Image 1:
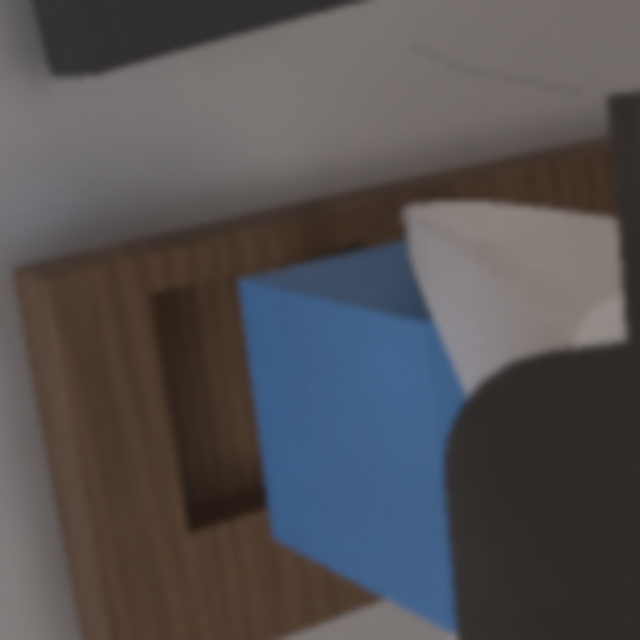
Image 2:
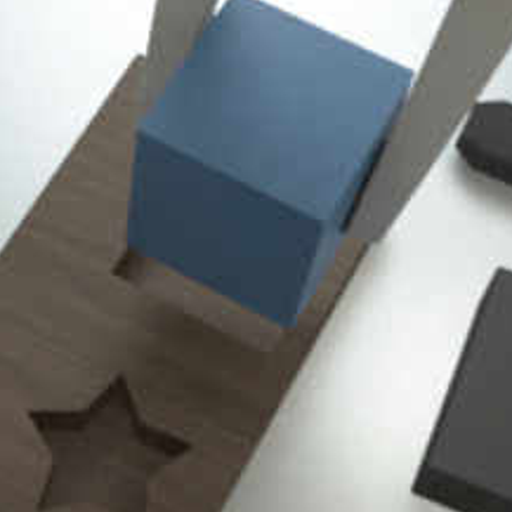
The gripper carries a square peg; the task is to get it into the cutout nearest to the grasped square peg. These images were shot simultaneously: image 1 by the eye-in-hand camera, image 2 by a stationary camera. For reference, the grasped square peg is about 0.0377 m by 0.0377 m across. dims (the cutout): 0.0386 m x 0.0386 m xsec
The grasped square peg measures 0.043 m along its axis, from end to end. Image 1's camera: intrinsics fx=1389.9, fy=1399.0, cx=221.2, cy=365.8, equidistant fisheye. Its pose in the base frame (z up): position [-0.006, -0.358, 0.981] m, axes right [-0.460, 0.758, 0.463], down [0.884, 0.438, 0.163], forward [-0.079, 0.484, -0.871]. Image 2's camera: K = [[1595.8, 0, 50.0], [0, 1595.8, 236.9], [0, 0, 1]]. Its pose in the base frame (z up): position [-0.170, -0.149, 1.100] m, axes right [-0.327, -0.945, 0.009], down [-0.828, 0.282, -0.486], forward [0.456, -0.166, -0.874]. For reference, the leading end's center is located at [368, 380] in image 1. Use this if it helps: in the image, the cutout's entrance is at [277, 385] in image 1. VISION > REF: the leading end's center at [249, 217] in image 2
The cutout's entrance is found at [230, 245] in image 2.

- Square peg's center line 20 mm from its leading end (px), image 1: [450, 405]
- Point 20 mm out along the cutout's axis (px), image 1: [346, 409]
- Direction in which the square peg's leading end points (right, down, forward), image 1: [-0.46, -0.16, 0.87]
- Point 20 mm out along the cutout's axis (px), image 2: [241, 199]
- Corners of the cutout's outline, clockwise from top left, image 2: [194, 143], [348, 219], [270, 355], [110, 273]
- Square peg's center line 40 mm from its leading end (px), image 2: [275, 109]
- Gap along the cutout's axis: 21.2 mm
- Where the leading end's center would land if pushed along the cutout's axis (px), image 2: [238, 266]
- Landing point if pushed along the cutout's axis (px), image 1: [294, 357]
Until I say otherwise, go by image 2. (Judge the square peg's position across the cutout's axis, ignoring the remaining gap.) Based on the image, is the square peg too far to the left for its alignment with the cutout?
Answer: No
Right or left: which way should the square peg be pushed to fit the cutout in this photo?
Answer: It should be pushed to the left.
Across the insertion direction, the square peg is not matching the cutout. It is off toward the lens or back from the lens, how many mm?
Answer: Toward the lens, 4.5 mm.
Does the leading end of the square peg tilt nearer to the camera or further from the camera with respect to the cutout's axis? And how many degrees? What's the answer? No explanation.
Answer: 0°
